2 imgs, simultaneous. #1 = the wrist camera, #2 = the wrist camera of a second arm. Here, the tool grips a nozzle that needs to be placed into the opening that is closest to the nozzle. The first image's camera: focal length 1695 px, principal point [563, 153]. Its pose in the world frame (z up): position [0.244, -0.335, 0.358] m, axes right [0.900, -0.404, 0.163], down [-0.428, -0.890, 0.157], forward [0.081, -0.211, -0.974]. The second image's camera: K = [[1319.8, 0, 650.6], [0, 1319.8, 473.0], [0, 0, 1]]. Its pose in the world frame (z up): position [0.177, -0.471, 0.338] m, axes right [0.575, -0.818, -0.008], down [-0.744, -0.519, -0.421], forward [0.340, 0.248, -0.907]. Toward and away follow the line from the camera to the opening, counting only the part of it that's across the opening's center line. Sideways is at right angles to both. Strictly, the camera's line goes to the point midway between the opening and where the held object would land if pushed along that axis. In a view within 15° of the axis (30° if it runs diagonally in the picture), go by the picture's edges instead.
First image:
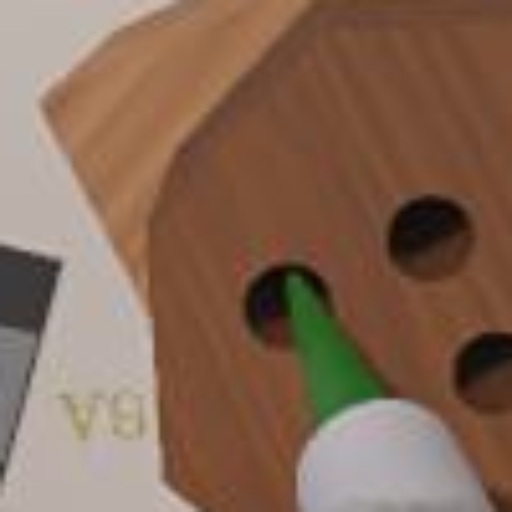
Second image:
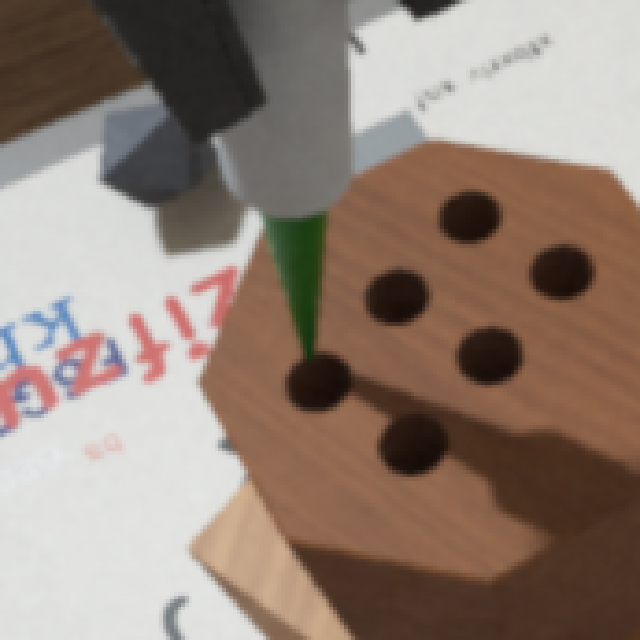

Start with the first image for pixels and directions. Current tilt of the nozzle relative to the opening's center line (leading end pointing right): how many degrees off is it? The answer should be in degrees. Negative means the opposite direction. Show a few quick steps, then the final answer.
Leading end at [293, 281]
50 mm back along its center line: [387, 495]
If it were straight, that would be at [298, 423]
The difference has a component of 87.6 px right
At about 12.3 px/mm, that's 87.6 / 12.3 = 7.1 mm
Its back end leans asin(7.1 / 50) = 8° that way, so its leading end points left
So: -8
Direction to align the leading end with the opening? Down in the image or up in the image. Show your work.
Leading end at [293, 281], opening at [288, 307]
Gap along the axis ≈ 2.3 mm
Pushed straight in, it lands at [293, 276]
Its miss has a component of 30.3 px up in the image
Scale that way ≈ 8.76 px/mm
Offset = 30.3 / 8.76 = 3.5 mm
So: Down
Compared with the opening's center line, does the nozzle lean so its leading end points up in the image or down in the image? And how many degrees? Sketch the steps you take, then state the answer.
Leading end at [293, 281]
50 mm back along its center line: [387, 495]
If it were straight, that would be at [298, 423]
The difference has a component of 80.5 px down in the image
At about 11.68 px/mm, that's 80.5 / 11.68 = 6.9 mm
Its back end leans asin(6.9 / 50) = 8° that way, so its leading end points up in the image
So: Up, 8°
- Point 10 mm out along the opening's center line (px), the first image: [288, 330]
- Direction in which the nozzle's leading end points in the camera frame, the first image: [-0.30, -0.29, 0.91]
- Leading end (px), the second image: [309, 354]
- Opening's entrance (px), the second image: [319, 382]
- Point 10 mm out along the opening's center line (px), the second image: [301, 347]
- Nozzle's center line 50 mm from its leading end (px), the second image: [286, 145]
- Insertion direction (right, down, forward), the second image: [0.01, 0.42, 0.91]
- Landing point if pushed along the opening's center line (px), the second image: [313, 362]
